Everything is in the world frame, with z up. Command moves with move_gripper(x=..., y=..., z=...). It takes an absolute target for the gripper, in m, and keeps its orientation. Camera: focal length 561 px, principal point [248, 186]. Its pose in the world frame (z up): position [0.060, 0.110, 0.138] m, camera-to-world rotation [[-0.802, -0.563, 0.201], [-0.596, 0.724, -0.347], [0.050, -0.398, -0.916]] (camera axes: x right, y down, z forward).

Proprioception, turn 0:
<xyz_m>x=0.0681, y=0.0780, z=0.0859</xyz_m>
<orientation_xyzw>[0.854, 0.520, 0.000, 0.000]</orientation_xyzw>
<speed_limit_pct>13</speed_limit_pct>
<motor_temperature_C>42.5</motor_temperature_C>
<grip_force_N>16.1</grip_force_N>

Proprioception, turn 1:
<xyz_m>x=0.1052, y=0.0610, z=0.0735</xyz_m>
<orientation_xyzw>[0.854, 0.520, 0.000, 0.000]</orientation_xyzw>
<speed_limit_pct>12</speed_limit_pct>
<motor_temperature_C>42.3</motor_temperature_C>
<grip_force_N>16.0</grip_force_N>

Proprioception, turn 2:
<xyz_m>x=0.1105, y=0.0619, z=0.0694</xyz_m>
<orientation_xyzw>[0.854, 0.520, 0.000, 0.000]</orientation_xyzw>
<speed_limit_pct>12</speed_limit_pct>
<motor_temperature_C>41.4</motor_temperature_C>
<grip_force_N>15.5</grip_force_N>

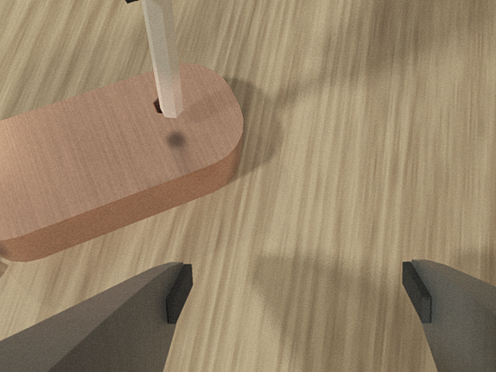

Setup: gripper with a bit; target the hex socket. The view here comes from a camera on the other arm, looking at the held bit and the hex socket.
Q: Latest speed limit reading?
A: 12%
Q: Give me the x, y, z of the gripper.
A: x=0.1105, y=0.0619, z=0.0694
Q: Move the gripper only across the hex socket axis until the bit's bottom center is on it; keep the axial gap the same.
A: move_gripper(x=0.1161, y=0.0586, z=0.0694)
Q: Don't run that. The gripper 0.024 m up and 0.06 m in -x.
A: move_gripper(x=0.0505, y=0.0619, z=0.0934)
